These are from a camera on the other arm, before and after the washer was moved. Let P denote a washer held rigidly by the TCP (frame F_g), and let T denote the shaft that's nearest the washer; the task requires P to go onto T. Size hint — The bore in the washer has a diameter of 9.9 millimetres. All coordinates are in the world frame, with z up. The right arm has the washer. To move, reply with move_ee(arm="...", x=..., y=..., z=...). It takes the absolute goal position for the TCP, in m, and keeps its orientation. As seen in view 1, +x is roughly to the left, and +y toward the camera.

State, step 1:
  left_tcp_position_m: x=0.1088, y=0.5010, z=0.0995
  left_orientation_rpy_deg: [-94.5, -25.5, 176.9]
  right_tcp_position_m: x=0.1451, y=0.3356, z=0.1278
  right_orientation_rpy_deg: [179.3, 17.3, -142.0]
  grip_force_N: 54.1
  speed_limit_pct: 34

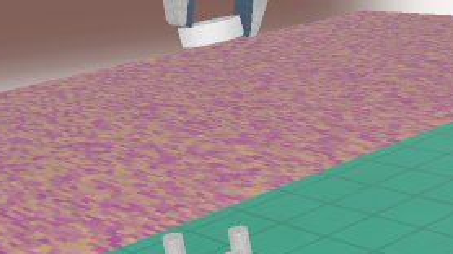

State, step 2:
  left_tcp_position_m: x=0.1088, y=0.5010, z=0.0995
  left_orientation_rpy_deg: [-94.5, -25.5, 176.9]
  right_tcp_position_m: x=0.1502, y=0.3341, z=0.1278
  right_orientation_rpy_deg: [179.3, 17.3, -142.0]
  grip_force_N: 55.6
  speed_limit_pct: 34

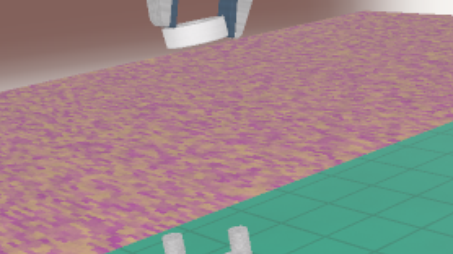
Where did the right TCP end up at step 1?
x=0.1451, y=0.3356, z=0.1278

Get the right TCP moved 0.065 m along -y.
move_ee(arm="right", x=0.1502, y=0.2691, z=0.1278)

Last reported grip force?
55.6 N
